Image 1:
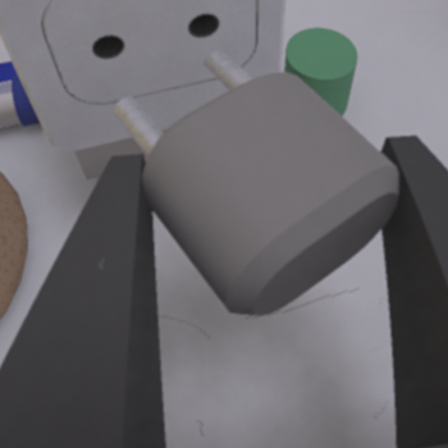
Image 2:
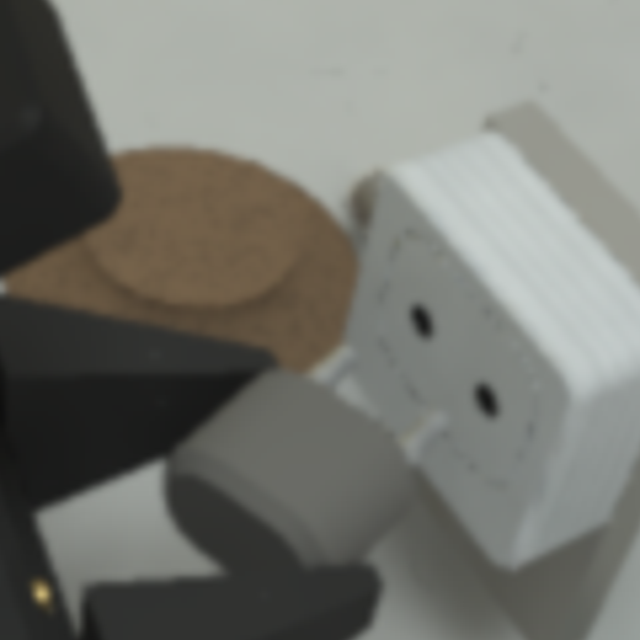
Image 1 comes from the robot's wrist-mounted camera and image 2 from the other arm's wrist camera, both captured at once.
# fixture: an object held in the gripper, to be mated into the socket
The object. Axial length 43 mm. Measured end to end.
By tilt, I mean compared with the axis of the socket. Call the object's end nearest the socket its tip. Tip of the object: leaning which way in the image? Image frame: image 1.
Left
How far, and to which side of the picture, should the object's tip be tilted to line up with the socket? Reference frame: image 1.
21° to the right
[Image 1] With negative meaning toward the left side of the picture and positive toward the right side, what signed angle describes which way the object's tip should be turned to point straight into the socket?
+21°
